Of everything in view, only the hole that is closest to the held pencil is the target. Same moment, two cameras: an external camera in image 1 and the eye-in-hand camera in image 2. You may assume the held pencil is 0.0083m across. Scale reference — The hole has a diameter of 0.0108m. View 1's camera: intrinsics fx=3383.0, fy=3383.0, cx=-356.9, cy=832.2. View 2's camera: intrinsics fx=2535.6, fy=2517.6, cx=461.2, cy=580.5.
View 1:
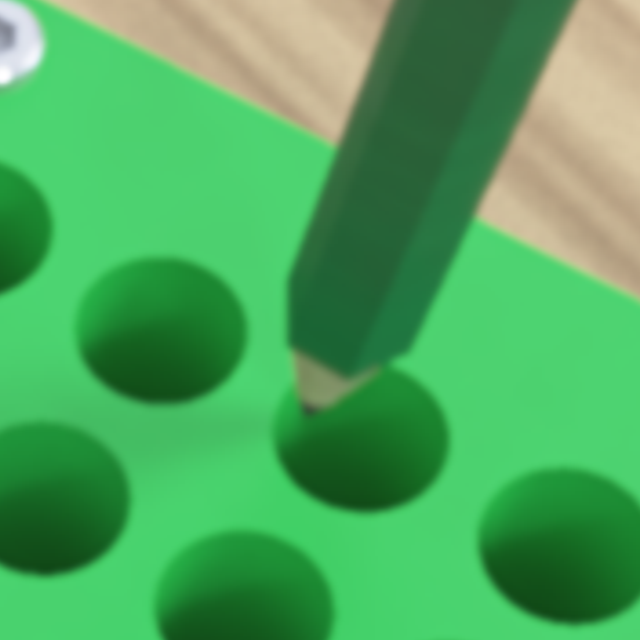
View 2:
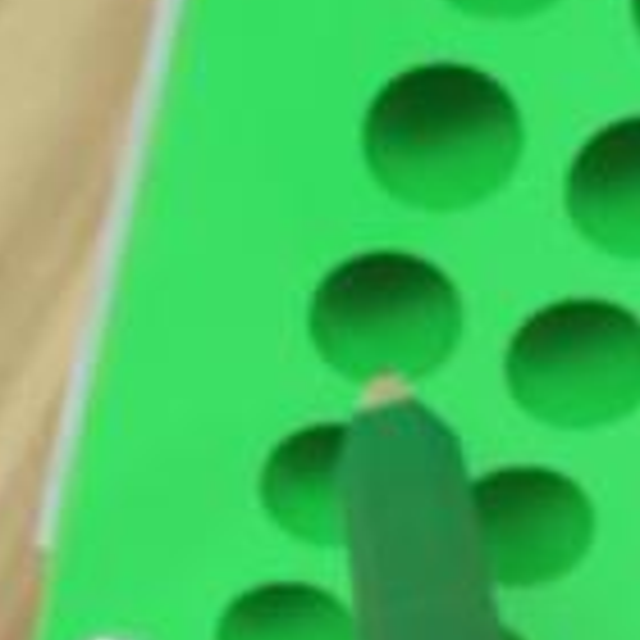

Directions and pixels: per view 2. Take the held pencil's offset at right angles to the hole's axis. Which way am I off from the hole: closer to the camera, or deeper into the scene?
Deeper into the scene.
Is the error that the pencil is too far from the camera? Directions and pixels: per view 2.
Yes
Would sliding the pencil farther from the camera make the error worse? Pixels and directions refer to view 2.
Yes
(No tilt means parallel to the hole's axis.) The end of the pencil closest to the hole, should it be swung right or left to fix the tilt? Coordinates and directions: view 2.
It should be swung right.
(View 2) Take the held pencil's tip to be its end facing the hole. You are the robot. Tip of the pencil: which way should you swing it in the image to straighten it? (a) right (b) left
a
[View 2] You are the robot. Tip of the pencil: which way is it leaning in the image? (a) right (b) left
b
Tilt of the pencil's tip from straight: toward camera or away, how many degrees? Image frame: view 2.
Away, 4°
